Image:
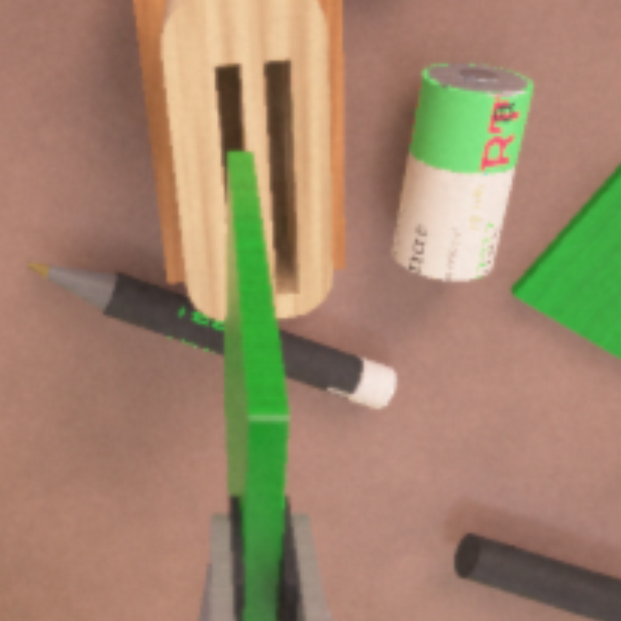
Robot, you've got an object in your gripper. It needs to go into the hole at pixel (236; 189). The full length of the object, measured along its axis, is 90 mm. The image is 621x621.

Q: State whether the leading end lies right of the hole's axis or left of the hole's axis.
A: left
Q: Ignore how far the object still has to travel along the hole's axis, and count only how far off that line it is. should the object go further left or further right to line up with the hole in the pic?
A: further right
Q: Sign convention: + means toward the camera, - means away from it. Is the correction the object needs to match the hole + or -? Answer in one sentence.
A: The correction is +.
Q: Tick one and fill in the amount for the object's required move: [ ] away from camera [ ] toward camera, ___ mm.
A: Toward camera, 10 mm
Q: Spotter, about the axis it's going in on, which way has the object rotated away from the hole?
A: Clockwise
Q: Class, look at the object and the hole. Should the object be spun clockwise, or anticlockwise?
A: anticlockwise
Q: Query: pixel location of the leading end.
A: (237, 276)
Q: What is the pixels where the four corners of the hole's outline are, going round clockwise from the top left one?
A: (213, 66), (240, 64), (255, 297), (232, 299)
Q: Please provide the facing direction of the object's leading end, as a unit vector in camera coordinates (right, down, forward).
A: [0.00, -0.53, 0.85]
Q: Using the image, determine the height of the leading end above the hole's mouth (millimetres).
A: 25
